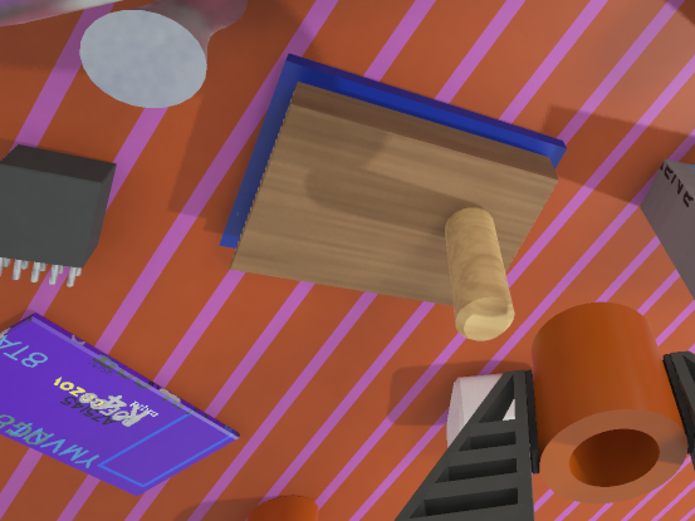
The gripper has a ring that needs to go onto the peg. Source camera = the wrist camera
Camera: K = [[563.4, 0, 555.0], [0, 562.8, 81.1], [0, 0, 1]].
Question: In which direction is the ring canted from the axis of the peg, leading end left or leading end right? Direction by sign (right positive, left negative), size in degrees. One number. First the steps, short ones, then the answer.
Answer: Leading end at (592, 346)
20 mm back along its center line: (613, 454)
If it were straight, that would be at (630, 453)
The difference has a component of 17.0 px left
At about 6.32 px/mm, that's 17.0 / 6.32 = 2.7 mm
Its back end leans asin(2.7 / 20) = 8° that way, so its leading end points right
So: 8

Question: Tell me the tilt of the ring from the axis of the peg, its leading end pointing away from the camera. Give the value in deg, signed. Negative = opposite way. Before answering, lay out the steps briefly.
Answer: If it were straight, the ring would be seen about 55° from end-on
It's seen about 51° from end-on
Its back end leans 55 - 51 = 4° closer to the camera, so its leading end points farther from the camera
So: 4

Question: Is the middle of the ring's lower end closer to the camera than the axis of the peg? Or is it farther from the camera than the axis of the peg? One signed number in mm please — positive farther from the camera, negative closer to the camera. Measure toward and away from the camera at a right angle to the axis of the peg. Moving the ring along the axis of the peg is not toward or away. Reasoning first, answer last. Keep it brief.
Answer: Leading end at (592, 346), peg at (486, 325)
Gap along the axis ≈ 14.1 mm
Pushed straight on, it lands at (572, 290)
Its miss has a component of 6.8 px closer to the camera
Scale that way ≈ 3.28 px/mm
Offset = 6.8 / 3.28 = 2.1 mm
So: -2.1

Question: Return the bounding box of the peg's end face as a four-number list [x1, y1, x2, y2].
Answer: [463, 308, 508, 340]

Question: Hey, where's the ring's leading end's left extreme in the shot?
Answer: (531, 359)

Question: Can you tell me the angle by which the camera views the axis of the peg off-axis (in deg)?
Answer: 50

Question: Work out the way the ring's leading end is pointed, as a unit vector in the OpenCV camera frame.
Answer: [-0.11, -0.42, 0.90]

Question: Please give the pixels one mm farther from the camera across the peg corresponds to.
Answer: 3.3
